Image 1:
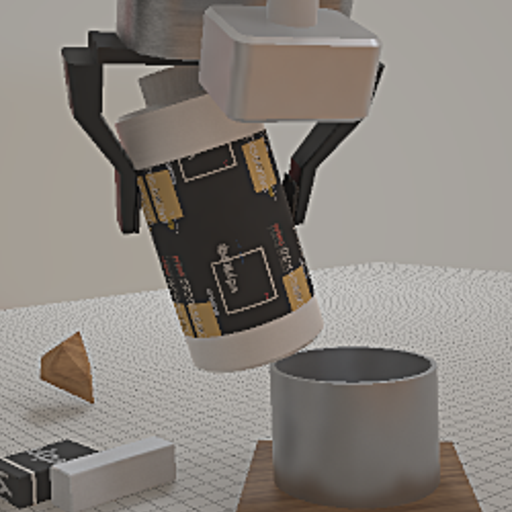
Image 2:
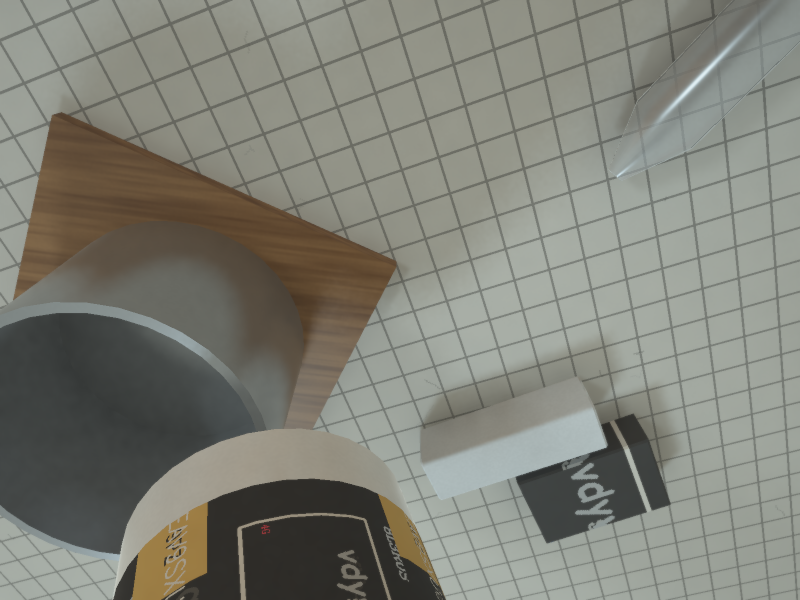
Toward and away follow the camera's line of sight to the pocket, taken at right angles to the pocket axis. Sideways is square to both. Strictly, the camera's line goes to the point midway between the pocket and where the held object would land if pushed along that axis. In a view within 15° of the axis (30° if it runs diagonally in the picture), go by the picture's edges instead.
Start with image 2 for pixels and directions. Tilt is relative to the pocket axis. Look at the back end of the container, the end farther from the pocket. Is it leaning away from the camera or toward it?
Toward it
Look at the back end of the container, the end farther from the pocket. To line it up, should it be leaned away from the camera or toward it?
Away
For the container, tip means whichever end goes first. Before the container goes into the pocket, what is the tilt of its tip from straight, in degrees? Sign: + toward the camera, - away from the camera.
-7.7°
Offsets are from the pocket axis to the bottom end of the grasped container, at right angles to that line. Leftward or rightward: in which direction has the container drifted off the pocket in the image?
Rightward
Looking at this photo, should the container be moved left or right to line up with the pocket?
It should be moved left.
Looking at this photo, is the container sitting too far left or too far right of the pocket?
It's sitting too far right.
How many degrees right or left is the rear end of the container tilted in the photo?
14.3° right.
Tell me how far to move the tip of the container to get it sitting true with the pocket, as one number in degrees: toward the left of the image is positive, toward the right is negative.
-14.3°
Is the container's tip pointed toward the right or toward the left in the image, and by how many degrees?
Toward the left, 14.3°
